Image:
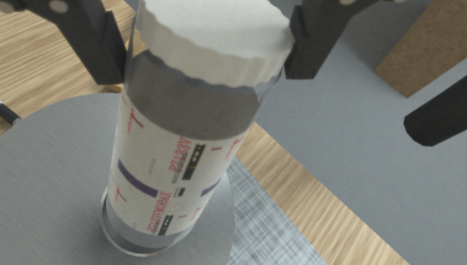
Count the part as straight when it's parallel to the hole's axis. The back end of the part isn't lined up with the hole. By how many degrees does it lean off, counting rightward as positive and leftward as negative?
+4°
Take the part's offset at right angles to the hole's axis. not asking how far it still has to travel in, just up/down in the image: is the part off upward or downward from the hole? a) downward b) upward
a
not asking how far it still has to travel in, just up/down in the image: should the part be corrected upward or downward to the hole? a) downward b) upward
b
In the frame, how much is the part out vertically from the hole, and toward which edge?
5.8 mm, toward the bottom edge
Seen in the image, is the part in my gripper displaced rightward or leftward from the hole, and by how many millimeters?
Rightward, 2.6 mm
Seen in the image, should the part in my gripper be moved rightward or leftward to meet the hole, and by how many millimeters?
Leftward, 2.6 mm
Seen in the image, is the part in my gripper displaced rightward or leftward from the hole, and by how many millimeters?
Rightward, 2.6 mm
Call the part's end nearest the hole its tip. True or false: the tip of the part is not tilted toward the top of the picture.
True
